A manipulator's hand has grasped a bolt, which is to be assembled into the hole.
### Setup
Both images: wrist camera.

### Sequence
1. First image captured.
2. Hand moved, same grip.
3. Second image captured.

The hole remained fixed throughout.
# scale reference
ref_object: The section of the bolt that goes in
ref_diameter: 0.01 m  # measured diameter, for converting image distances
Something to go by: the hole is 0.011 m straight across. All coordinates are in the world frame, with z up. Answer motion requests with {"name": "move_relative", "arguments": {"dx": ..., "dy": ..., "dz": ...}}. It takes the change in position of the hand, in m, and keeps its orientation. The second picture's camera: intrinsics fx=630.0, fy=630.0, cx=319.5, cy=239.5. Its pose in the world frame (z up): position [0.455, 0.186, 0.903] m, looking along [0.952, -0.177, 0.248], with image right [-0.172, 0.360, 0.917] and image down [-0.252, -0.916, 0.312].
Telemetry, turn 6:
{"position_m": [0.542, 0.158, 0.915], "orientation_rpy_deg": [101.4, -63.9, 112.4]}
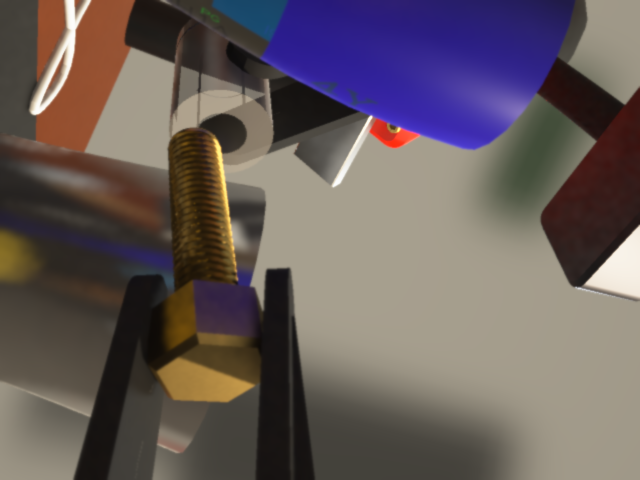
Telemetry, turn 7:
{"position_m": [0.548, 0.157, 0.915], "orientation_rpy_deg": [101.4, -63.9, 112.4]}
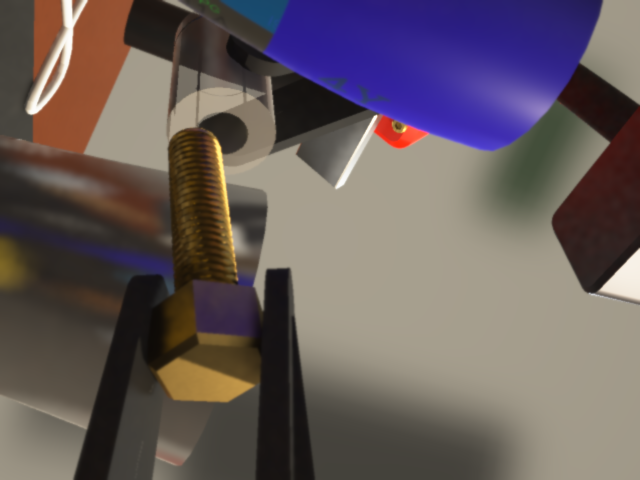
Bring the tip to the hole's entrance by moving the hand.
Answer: {"name": "move_relative", "arguments": {"dx": 0.011, "dy": 0.003, "dz": 0.005}}
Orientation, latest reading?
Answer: [101.4, -63.9, 112.4]
